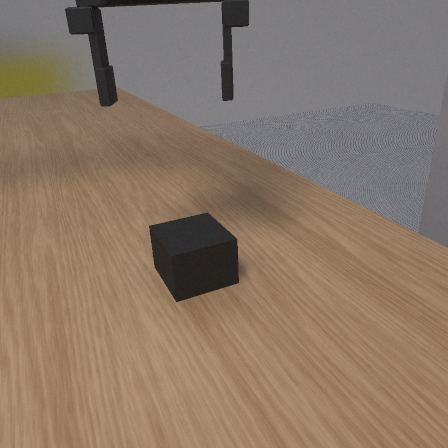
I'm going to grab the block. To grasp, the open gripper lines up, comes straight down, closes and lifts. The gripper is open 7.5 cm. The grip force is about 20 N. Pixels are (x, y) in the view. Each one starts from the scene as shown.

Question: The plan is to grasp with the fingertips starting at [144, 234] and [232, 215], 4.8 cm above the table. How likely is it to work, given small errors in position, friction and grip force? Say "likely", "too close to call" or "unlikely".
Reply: unlikely

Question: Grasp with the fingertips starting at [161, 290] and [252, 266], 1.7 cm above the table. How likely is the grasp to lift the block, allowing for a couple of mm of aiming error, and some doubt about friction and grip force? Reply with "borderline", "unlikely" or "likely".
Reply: likely

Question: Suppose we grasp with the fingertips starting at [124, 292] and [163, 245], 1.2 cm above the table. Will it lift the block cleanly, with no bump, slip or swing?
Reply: No.

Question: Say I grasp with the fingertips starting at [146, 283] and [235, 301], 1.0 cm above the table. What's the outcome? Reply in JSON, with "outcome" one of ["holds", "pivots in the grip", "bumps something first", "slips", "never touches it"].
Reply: {"outcome": "slips"}

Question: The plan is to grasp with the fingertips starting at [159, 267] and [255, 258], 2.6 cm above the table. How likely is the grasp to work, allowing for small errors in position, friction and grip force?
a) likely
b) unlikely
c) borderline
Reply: c

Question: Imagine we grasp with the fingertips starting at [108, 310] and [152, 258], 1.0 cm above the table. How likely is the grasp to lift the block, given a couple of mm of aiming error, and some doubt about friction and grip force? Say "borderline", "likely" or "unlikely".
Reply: unlikely

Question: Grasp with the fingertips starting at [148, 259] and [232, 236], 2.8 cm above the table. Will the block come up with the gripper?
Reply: Yes

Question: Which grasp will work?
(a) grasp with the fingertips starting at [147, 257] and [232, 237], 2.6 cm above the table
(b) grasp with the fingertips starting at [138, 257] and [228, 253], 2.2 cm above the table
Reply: (a)

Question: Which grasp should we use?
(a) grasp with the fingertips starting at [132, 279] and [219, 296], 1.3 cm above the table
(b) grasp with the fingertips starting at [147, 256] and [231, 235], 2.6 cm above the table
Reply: (b)

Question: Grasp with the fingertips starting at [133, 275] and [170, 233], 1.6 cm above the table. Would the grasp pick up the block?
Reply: No.
